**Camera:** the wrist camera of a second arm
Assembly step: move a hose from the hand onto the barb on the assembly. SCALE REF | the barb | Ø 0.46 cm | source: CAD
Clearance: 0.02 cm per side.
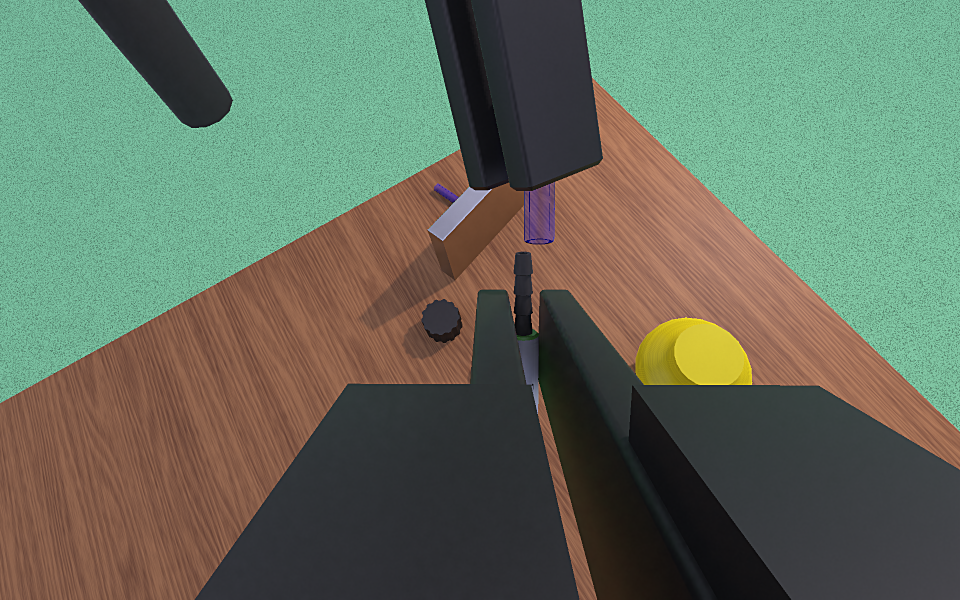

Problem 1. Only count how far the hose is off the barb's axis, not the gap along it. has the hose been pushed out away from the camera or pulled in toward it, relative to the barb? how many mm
pushed out away from the camera, 12 mm
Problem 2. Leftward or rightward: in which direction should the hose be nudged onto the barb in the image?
Leftward
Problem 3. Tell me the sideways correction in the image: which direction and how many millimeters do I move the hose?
Left, 4 mm
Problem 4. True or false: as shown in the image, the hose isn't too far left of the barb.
True
